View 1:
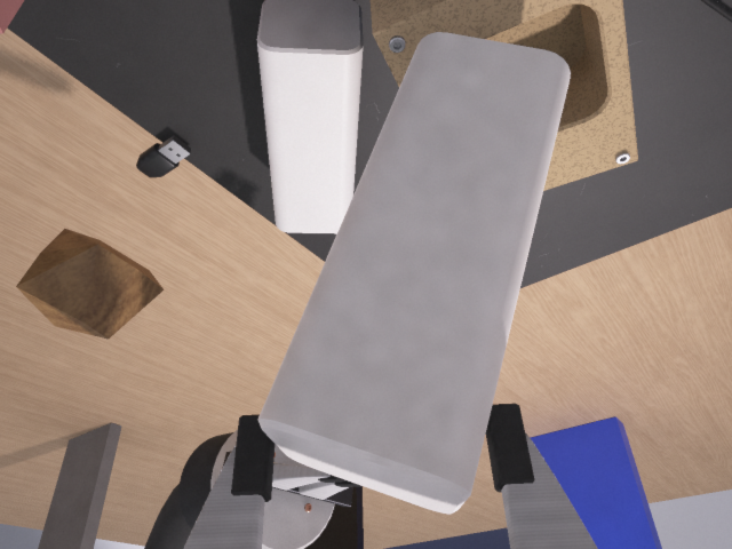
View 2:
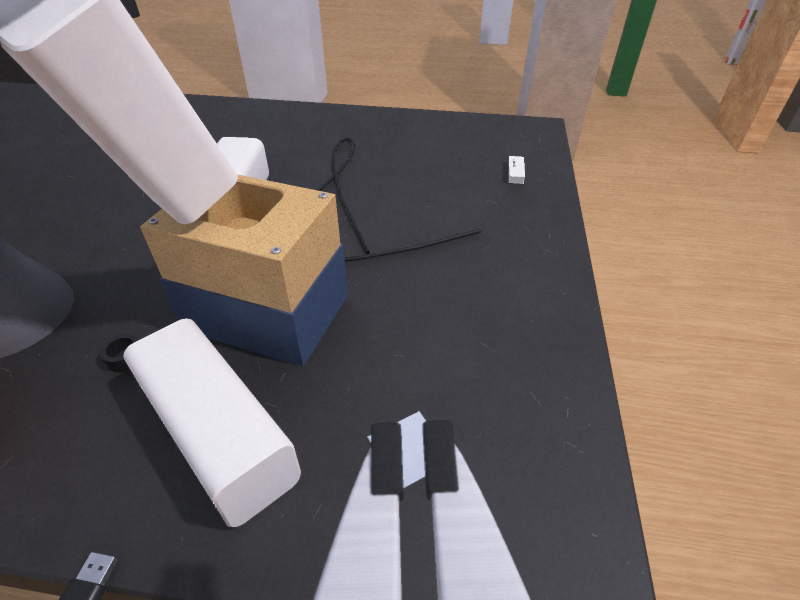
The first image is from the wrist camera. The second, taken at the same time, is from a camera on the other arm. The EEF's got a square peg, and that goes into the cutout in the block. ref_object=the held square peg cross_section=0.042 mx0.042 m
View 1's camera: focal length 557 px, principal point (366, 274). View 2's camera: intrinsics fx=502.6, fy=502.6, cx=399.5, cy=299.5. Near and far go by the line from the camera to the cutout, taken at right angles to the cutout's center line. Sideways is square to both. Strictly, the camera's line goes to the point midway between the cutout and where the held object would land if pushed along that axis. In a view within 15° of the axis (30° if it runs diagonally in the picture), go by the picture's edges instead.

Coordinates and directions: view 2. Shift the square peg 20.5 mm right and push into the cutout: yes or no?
No. Swing the square peg's back end 16° right and 16° to the far side, pivoting on its tip. Turn it 23° counterclockwise, as seen from its back end. Then make that move, and push it straight in.
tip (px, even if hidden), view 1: (485, 98)
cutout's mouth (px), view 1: (532, 85)
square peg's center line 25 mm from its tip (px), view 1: (464, 163)
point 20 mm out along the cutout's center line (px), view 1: (546, 126)
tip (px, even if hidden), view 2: (193, 186)
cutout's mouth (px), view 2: (237, 202)
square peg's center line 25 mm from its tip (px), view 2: (169, 156)
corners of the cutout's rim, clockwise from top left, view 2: (183, 215), (226, 178), (287, 190), (249, 230)
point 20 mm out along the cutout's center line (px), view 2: (229, 172)
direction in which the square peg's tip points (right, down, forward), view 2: [0.15, 0.42, 0.90]
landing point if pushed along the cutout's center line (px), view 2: (201, 210)
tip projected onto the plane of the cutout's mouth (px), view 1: (477, 66)
